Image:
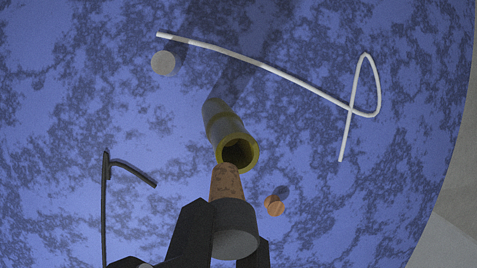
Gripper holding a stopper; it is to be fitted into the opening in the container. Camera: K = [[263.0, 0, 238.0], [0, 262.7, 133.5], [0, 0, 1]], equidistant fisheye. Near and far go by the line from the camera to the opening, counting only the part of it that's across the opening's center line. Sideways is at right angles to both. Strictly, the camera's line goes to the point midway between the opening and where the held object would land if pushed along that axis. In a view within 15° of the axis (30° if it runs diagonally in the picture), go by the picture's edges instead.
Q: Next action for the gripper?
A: Tilt the stopper's tail end 11 degrees to the right and 14 degrees nearer to the camera, pivoting on its tip. Shift the stopper 9.0 mm to the right and 2.6 mm nearer to the camera. Then push it straight in.
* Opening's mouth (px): (238, 154)
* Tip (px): (225, 172)
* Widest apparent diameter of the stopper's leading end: 26 px
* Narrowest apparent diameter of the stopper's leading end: 20 px
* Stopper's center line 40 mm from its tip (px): (229, 245)
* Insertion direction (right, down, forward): [-0.17, -0.24, 0.96]
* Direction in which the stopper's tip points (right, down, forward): [-0.08, -0.52, 0.85]
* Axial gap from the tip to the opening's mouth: 8.8 mm
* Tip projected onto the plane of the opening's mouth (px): (222, 166)
